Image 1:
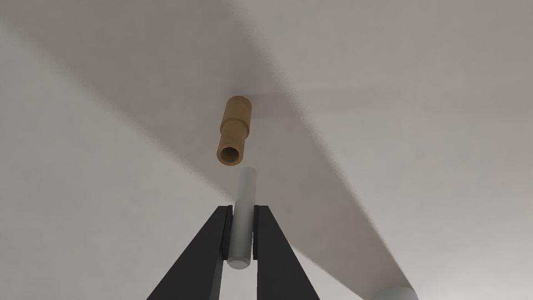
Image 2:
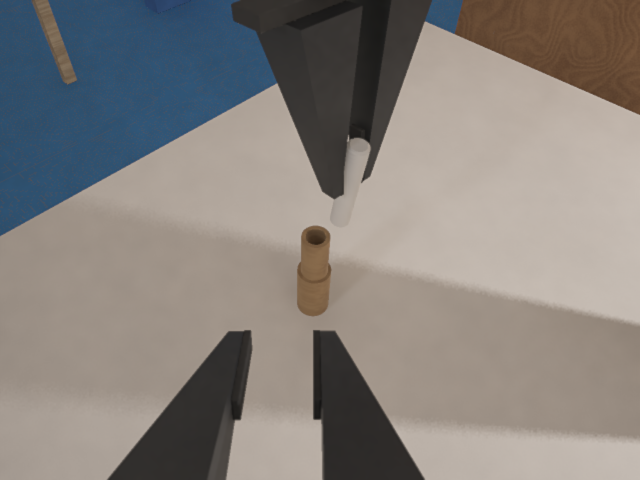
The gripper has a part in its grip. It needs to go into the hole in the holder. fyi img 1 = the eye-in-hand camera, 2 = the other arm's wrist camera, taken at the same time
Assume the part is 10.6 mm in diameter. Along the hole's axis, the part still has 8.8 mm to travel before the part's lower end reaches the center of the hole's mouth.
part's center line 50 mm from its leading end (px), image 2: (356, 156)
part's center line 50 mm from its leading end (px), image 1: (239, 250)
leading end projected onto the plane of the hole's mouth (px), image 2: (338, 231)
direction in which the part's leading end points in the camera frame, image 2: [-0.12, 0.54, 0.83]
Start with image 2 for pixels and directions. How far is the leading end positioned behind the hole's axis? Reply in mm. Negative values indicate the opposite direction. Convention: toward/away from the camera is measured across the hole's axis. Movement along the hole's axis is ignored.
4.8
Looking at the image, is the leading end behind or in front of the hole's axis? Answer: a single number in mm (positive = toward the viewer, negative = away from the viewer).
-4.8
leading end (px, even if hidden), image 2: (339, 220)
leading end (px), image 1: (248, 171)
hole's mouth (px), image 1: (229, 155)
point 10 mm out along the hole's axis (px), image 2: (316, 223)
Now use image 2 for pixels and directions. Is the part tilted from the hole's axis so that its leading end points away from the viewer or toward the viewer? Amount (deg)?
away, 7°
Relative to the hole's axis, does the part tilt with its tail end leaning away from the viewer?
no
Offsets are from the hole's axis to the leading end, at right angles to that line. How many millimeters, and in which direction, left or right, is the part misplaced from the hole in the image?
11.8 mm, right
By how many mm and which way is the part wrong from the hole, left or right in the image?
11.8 mm right
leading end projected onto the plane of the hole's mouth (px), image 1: (249, 162)
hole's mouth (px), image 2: (315, 236)
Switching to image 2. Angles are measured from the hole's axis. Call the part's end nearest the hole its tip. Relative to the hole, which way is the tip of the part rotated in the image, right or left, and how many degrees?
Left, 5 degrees
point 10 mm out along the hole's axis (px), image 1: (228, 165)
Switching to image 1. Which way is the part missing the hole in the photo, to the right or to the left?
It's missing it to the right.
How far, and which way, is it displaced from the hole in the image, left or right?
12.2 mm right
